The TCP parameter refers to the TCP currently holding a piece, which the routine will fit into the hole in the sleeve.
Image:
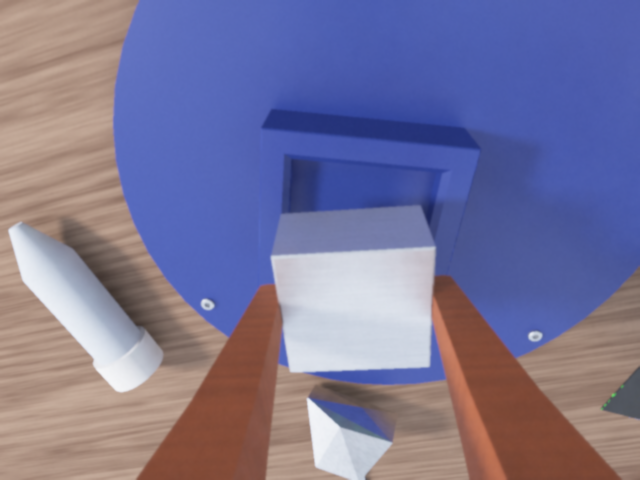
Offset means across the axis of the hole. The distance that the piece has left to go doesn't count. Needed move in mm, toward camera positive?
4.4 mm
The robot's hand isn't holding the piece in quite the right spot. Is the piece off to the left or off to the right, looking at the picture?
It's off to the left.
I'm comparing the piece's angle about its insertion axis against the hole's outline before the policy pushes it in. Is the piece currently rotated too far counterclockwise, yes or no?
Yes.
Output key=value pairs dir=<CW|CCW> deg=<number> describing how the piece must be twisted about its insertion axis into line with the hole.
dir=CW deg=9.8
